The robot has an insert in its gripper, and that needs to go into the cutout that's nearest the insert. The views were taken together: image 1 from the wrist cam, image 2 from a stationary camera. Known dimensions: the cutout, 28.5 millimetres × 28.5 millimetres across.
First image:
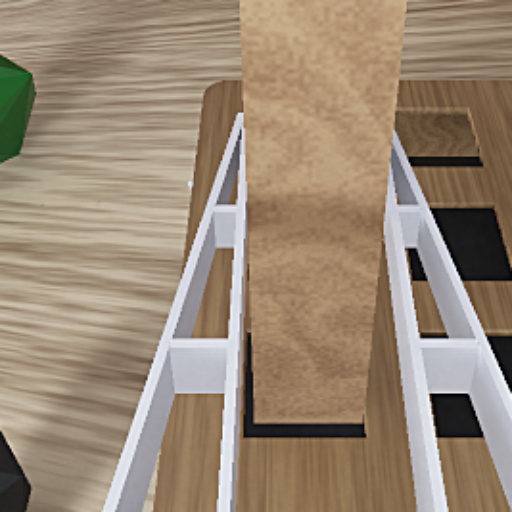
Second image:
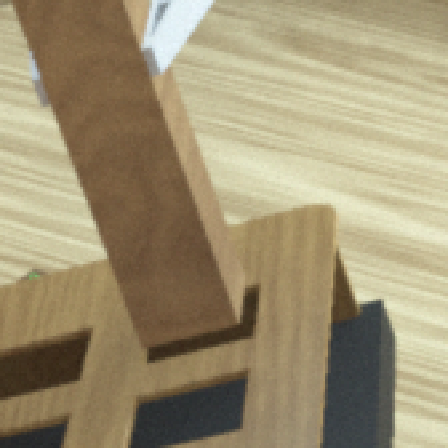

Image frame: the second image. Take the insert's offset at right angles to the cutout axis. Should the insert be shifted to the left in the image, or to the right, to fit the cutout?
It should be shifted to the right.
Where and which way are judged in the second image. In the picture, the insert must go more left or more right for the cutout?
More right
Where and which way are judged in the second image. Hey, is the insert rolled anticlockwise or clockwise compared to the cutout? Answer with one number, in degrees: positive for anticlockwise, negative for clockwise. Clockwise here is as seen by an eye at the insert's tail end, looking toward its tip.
0
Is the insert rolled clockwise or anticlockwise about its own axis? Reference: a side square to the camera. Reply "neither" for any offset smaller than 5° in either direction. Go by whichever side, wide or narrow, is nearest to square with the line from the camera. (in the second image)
Clockwise
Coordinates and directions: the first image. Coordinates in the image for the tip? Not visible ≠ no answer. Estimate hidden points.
(307, 374)
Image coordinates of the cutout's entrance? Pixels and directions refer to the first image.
(303, 380)
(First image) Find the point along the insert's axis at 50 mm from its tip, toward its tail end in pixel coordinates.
(311, 235)
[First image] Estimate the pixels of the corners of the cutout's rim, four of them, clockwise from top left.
(247, 330), (357, 331), (366, 436), (243, 436)
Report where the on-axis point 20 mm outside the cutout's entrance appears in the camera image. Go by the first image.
(304, 330)
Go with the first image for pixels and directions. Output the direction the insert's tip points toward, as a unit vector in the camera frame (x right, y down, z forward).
[0.00, 0.81, 0.59]
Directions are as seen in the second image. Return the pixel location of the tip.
(194, 313)
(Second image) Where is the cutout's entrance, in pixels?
(201, 323)
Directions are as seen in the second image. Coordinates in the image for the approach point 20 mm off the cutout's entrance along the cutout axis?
(176, 253)
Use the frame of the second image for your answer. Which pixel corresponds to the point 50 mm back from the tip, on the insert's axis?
(129, 135)
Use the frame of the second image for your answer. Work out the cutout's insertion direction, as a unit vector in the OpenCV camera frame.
[0.34, 0.87, 0.36]
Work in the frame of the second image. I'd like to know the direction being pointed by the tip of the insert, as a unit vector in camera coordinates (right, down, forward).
[0.33, 0.87, 0.36]
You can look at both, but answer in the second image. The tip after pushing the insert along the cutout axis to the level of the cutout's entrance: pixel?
(198, 323)
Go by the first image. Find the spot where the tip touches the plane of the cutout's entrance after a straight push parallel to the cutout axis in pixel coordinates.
(307, 381)
